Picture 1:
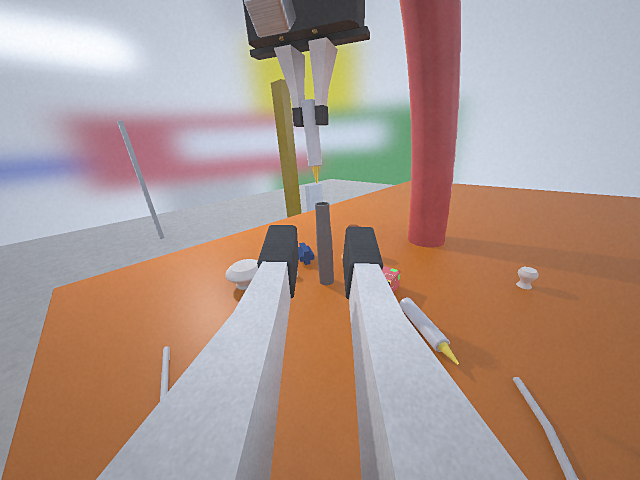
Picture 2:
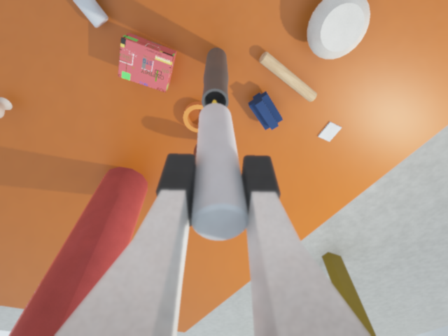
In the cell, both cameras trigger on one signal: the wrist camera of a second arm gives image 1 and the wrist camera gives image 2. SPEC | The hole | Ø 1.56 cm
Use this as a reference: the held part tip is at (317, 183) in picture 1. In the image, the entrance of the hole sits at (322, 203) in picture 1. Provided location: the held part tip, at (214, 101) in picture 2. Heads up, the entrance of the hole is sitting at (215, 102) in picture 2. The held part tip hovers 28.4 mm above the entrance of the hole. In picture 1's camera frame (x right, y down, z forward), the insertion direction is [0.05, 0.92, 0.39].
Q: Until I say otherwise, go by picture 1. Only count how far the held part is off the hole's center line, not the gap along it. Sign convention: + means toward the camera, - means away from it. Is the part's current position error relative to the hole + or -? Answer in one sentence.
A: The error is +.
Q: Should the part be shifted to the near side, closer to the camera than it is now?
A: No
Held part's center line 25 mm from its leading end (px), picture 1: (314, 162)
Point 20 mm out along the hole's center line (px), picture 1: (321, 188)
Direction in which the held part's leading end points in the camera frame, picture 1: [0.09, 0.92, 0.38]
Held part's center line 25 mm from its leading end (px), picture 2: (215, 121)
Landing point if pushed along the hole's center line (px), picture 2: (215, 84)
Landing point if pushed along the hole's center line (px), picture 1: (318, 206)
